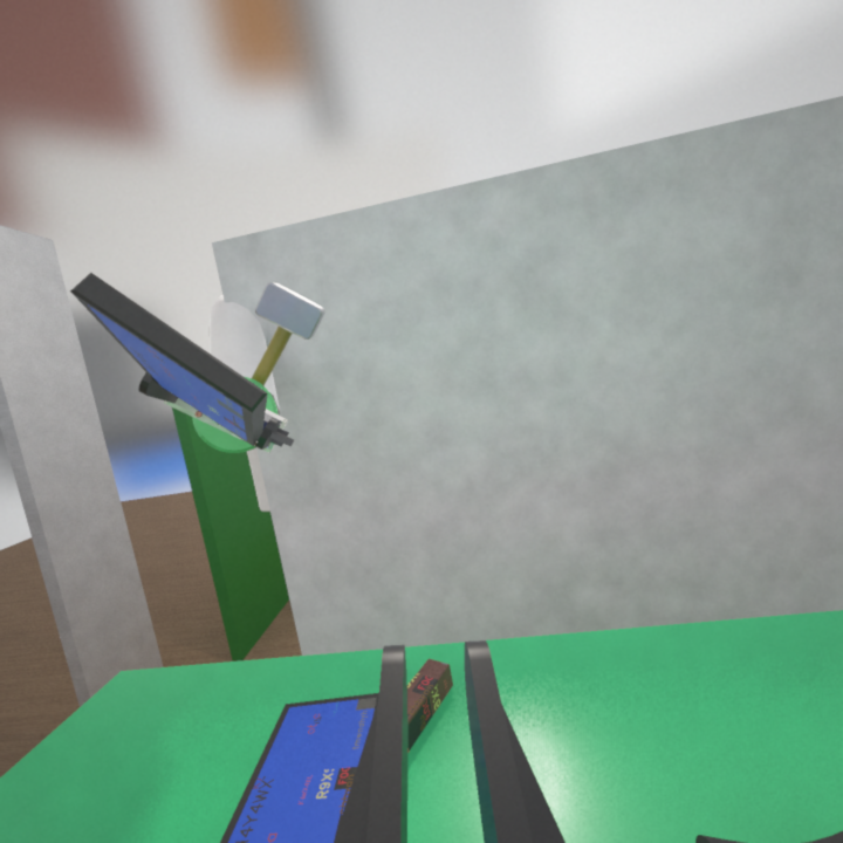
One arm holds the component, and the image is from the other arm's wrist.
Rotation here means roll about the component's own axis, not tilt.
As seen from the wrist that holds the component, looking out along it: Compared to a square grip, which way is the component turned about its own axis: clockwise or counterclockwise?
Counterclockwise
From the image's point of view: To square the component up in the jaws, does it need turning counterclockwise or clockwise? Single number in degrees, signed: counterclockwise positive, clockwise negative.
8
